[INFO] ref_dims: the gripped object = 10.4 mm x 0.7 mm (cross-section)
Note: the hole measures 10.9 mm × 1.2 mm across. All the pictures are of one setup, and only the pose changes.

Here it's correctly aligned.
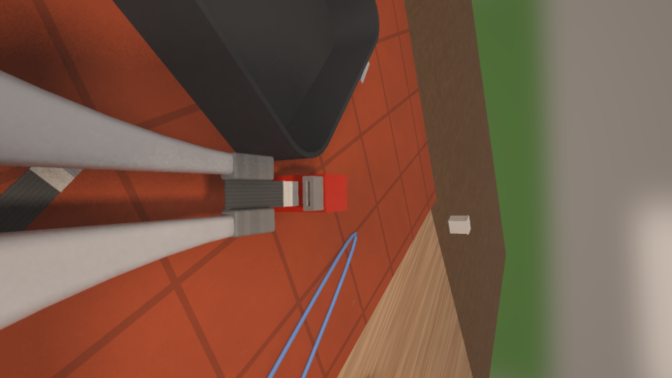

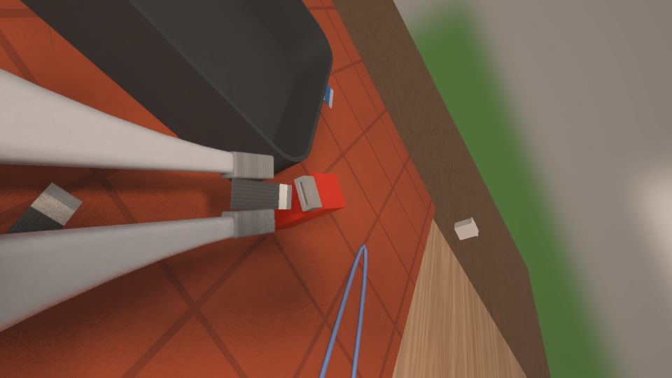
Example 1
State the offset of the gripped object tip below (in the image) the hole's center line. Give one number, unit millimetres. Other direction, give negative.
1.5
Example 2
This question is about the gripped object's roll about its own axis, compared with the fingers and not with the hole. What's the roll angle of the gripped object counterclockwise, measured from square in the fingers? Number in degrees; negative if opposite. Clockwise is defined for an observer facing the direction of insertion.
-3
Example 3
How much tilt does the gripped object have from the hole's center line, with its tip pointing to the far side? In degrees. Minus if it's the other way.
9

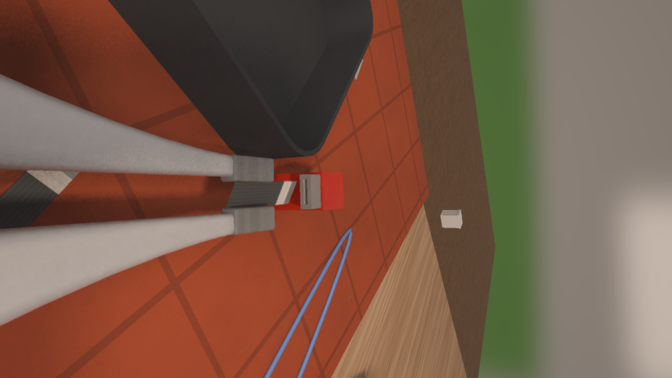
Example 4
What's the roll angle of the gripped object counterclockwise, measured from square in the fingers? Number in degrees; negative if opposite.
-26
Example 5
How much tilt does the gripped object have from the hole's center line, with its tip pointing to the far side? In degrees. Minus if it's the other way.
6

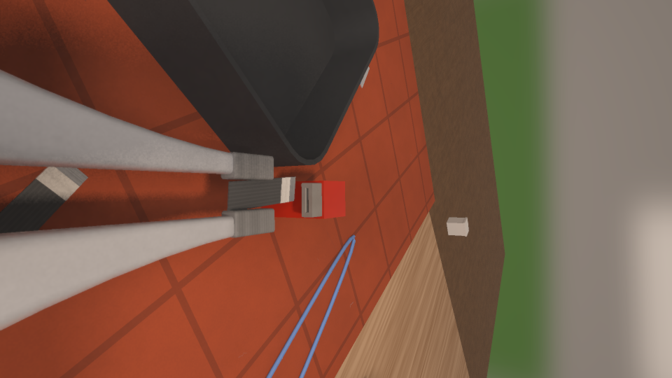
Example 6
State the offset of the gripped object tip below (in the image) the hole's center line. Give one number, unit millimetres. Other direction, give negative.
-5.1
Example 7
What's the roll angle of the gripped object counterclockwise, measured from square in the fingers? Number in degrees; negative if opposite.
-8
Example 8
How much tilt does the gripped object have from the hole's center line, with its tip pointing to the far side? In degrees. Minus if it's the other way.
5
